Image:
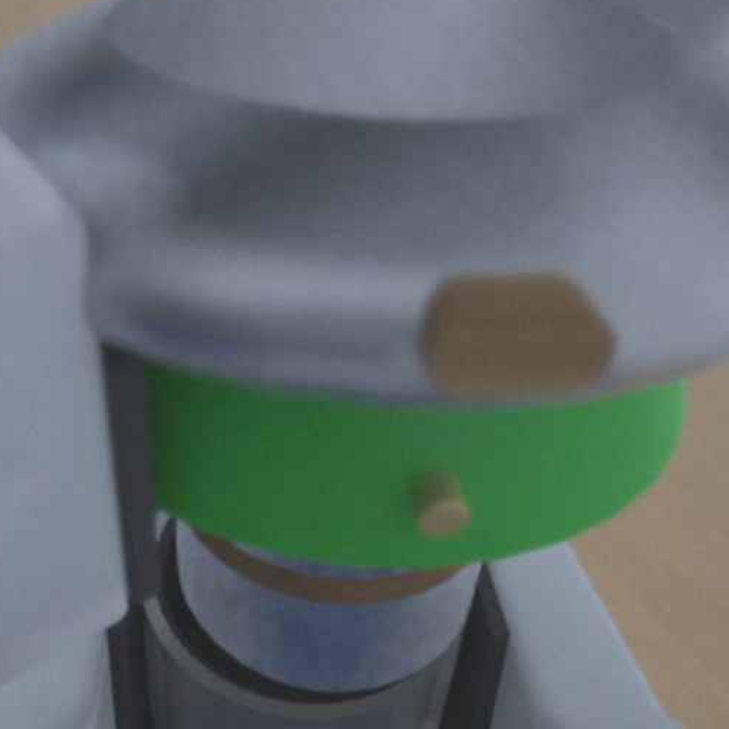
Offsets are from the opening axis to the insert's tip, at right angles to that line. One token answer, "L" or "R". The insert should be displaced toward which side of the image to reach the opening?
L
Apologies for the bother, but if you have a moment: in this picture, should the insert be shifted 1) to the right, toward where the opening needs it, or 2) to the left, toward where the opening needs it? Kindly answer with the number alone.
2
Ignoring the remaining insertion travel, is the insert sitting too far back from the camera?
No.
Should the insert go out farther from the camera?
Yes
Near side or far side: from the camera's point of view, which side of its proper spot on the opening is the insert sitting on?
Near side
